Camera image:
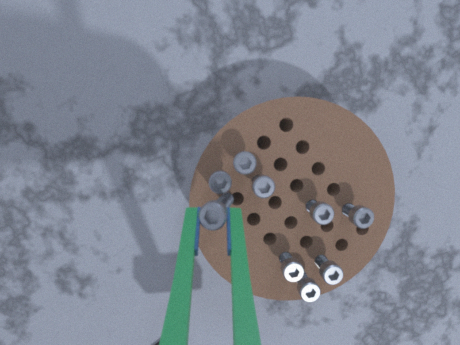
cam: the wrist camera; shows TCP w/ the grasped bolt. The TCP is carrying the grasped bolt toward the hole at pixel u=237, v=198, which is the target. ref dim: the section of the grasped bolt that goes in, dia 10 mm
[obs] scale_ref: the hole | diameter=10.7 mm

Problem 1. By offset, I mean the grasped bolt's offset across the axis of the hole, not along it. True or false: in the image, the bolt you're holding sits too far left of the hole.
True
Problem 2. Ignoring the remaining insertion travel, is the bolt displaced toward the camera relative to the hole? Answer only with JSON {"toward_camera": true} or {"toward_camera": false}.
{"toward_camera": true}
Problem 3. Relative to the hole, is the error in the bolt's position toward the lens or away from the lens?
Toward the lens
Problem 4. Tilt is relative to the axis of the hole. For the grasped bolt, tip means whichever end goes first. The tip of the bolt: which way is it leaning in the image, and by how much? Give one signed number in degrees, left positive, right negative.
-10°
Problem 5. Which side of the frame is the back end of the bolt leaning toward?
Left
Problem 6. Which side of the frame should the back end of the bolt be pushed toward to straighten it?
Right
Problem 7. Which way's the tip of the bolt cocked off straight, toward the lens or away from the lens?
Away
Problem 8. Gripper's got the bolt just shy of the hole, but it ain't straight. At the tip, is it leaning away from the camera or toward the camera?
Away
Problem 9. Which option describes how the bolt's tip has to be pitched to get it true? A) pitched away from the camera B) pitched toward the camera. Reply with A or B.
B
